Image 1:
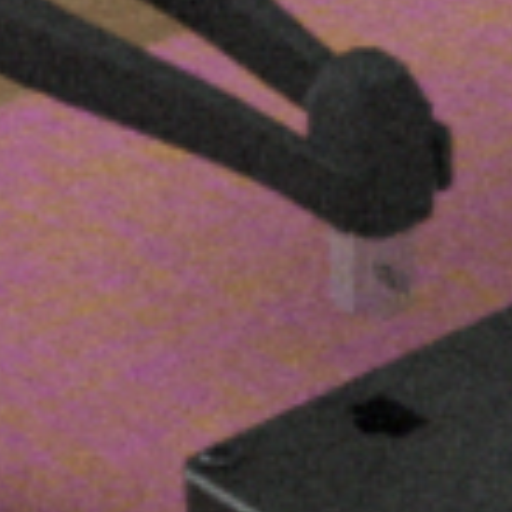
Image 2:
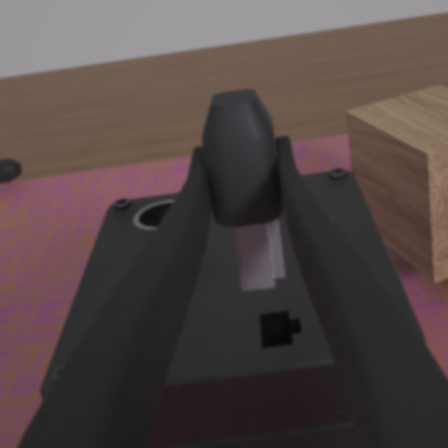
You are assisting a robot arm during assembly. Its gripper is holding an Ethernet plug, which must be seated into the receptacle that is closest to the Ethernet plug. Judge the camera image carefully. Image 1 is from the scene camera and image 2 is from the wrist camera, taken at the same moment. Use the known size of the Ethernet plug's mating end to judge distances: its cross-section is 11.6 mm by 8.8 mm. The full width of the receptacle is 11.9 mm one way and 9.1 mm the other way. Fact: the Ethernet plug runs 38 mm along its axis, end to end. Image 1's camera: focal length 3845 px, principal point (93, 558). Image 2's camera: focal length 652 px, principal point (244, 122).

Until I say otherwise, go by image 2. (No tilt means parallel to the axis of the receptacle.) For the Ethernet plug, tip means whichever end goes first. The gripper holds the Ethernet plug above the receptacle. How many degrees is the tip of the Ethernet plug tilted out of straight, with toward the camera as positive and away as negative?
+3.2°
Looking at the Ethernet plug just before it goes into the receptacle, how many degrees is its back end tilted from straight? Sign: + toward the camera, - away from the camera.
-3.2°
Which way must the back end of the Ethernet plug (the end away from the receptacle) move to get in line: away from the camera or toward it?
Toward it
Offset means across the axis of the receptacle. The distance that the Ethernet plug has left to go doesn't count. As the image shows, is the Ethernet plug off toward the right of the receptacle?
No
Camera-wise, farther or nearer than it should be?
Nearer
